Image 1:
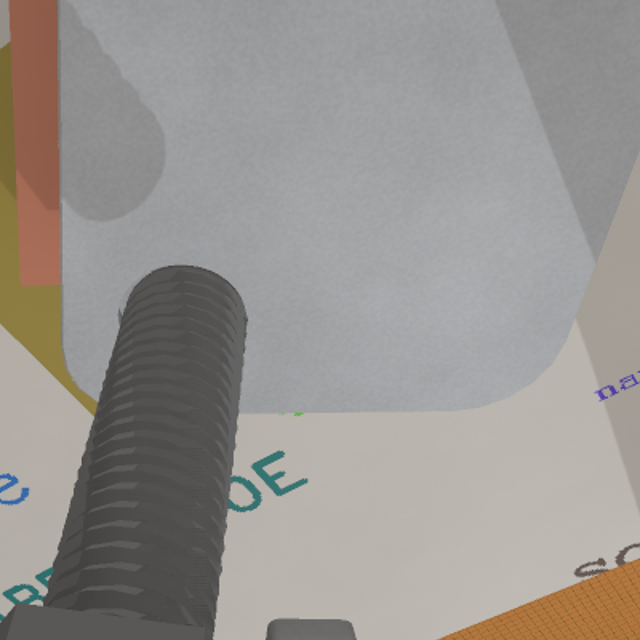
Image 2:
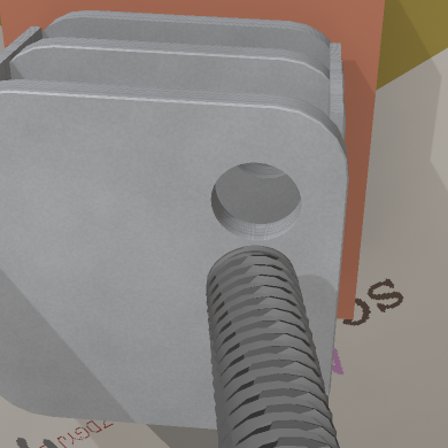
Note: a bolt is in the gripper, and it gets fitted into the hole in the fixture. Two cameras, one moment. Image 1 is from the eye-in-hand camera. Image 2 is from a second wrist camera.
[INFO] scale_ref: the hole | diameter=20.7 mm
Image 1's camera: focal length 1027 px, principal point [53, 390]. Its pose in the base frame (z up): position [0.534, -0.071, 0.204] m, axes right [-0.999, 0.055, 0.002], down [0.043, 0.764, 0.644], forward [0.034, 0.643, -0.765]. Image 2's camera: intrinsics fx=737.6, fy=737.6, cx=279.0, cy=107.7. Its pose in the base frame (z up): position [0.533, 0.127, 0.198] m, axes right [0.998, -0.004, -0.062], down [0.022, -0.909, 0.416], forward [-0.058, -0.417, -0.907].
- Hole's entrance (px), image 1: [176, 313]
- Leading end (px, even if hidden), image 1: [185, 315]
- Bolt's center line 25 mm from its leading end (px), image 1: [167, 412]
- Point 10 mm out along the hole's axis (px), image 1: [181, 348]
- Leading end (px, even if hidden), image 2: [251, 280]
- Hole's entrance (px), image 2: [256, 202]
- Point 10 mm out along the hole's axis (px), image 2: [251, 227]
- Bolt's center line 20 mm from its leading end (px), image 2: [262, 348]
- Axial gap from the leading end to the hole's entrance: 14.7 mm
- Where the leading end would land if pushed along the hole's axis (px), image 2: [257, 240]
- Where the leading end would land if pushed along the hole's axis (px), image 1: [177, 264]

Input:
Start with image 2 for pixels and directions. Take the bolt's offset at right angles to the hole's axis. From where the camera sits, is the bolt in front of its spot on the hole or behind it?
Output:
behind

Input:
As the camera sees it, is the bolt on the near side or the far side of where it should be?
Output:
the far side

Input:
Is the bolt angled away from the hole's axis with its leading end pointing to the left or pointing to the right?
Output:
Left

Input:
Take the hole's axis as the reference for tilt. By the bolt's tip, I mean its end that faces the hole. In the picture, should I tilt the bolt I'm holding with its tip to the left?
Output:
No

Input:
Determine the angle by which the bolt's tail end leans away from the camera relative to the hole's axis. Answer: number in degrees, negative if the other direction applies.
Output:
0
